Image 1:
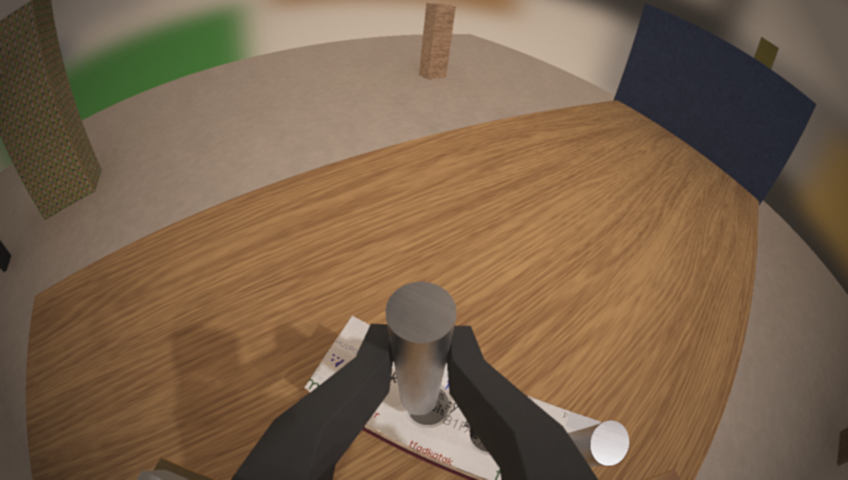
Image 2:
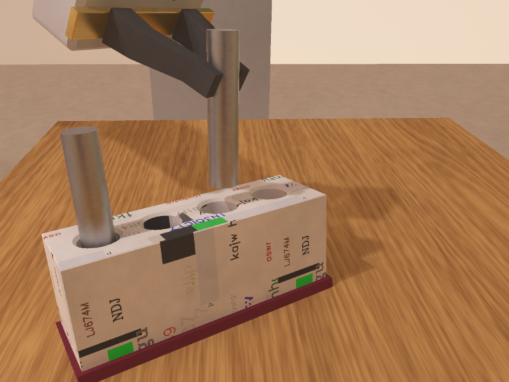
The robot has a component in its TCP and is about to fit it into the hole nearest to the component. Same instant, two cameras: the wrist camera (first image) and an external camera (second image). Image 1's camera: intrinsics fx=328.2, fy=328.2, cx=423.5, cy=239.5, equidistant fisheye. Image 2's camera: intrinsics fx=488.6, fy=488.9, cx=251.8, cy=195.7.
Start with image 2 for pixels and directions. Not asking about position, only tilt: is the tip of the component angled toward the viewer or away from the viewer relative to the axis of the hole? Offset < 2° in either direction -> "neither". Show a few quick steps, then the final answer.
If it were straight, the component would be seen about 71° from end-on
It's seen about 70° from end-on
Its tail end leans 71 - 70 = 1° toward the viewer, so its tip points away from the viewer
So: neither
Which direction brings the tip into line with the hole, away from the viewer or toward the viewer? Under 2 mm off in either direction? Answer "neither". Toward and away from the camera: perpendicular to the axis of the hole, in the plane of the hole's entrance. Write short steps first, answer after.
Tip at (223, 183), hole at (218, 205)
Gap along the axis ≈ 13.0 mm
Pushed straight in, it lands at (224, 202)
Its miss has a component of 2.0 px away from the viewer
Scale that way ≈ 0.59 px/mm
Offset = 2.0 / 0.59 = 3.4 mm
So: toward
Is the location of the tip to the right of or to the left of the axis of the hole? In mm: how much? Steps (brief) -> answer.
Tip at (223, 183), hole at (218, 205)
Gap along the axis ≈ 13.0 mm
Pushed straight in, it lands at (224, 202)
Its miss has a component of 6.3 px to the right
Scale that way ≈ 1.61 px/mm
Offset = 6.3 / 1.61 = 3.9 mm
So: right, 3.9 mm
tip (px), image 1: (419, 397)
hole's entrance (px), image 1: (427, 404)
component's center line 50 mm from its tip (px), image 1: (419, 363)
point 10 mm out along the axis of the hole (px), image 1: (429, 400)
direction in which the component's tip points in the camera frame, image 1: [-0.02, 0.67, 0.74]
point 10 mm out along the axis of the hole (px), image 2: (217, 190)
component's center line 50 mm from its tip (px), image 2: (223, 101)
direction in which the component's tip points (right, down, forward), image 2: [-0.02, 0.93, 0.36]
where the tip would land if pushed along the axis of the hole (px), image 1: (418, 402)
